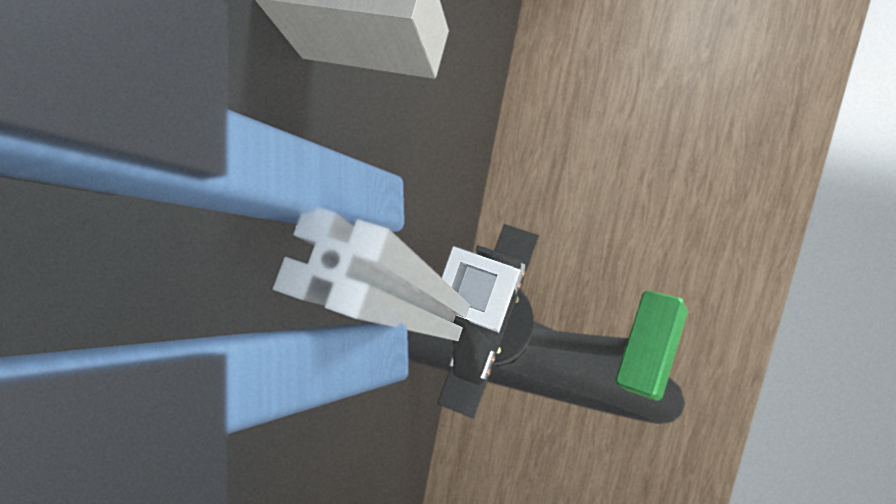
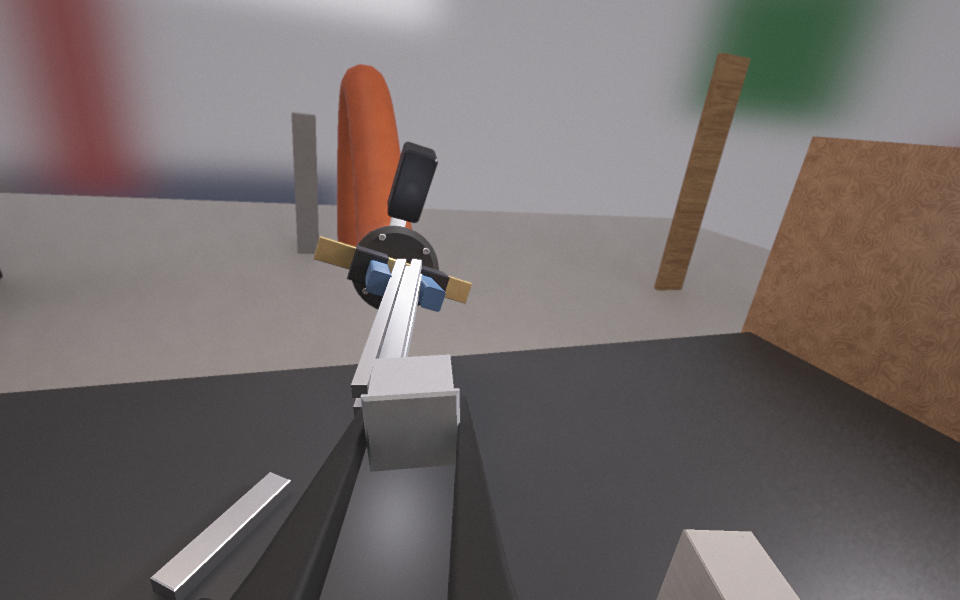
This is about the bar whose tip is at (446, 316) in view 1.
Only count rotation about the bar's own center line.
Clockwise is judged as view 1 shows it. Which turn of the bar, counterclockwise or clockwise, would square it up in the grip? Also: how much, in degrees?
counterclockwise, 20°

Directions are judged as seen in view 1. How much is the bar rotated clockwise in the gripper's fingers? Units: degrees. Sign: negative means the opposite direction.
20
